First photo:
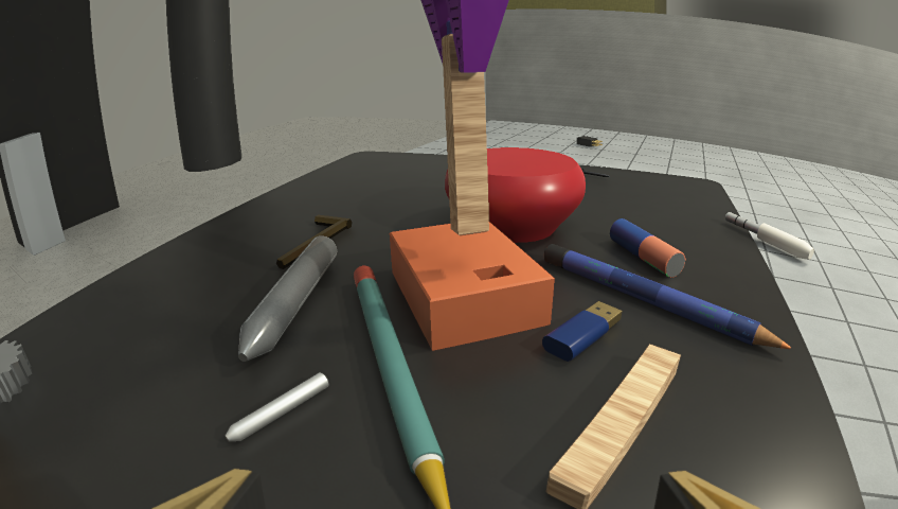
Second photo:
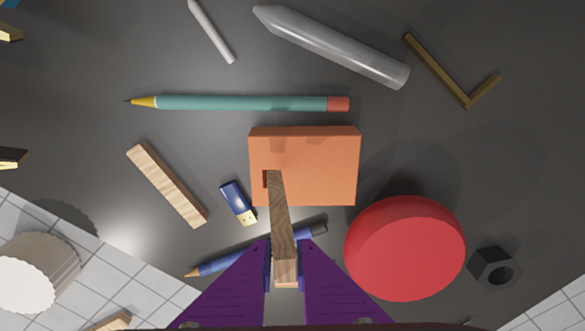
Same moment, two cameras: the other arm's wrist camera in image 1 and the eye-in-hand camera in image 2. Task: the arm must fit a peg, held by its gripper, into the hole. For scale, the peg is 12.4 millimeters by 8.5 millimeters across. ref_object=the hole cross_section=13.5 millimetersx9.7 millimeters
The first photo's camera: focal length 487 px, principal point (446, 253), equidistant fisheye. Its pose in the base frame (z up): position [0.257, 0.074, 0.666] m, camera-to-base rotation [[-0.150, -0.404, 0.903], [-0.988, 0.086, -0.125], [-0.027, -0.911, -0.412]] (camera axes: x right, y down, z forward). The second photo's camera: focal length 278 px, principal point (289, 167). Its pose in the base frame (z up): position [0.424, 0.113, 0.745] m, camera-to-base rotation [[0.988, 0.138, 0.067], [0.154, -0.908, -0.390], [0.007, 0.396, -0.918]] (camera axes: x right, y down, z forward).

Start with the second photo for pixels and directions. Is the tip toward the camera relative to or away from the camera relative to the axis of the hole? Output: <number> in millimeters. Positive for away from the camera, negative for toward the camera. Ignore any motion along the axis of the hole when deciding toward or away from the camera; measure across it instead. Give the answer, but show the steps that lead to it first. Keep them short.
The second photo: tip at (274, 179), hole at (269, 179)
The first photo: tip at (469, 231), hole at (492, 272)
Let g be the gap along the axis, d the offset away from the second photo's camera, and s the offset to the right in the second photo
s ≈ 2.6 mm
In the second photo it looks -0.3 mm out along the axis: 0.44 g + 0.9 d - 0.01 s = -0.3
In the first photo it looks 15.2 mm out along the axis: 0.89 g + 0.12 d + 0.43 s = 15.2
Solving: g = 17.0 mm, d = -8.6 mm
Answer: -8.6
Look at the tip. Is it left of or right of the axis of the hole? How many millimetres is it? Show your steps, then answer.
Tip at (274, 179), hole at (269, 179)
Gap along the axis ≈ 16.8 mm
Pushed straight in, it lands at (275, 167)
Its miss has a component of 4.0 px right
Scale that way ≈ 1.53 px/mm
Offset = 4.0 / 1.53 = 2.6 mm
Answer: 2.6 mm right
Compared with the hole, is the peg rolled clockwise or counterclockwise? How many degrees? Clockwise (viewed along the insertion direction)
1° counterclockwise
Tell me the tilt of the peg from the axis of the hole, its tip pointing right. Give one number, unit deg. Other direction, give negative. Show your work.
Tip at (274, 179)
50 mm back along its center line: (280, 230)
If it were straight, that would be at (268, 229)
The difference has a component of 11.6 px right
At about 2.34 px/mm, that's 11.6 / 2.34 = 5.0 mm
Its rear end leans asin(5.0 / 50) = 6° that way, so its tip points left
Answer: -6
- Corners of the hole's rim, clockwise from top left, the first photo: (472, 269), (503, 264), (513, 274), (481, 280)
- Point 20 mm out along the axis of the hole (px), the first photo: (493, 224)
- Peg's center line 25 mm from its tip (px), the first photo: (467, 166)
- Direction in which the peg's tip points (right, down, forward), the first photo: [0.05, 0.95, 0.32]
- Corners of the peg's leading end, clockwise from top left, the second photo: (267, 171), (279, 170), (280, 186), (268, 187)
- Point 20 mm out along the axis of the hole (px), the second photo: (267, 193)
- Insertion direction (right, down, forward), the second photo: [-0.01, -0.40, 0.92]
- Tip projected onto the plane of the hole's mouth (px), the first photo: (470, 271)
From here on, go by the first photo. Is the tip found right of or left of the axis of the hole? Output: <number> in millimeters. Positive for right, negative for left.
-8.9
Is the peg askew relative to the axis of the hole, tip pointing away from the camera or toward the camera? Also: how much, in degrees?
5° toward
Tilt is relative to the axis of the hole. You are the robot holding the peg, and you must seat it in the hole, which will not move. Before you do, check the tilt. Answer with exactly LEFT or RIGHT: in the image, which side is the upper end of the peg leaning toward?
LEFT
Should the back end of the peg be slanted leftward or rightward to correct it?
It should be slanted rightward.
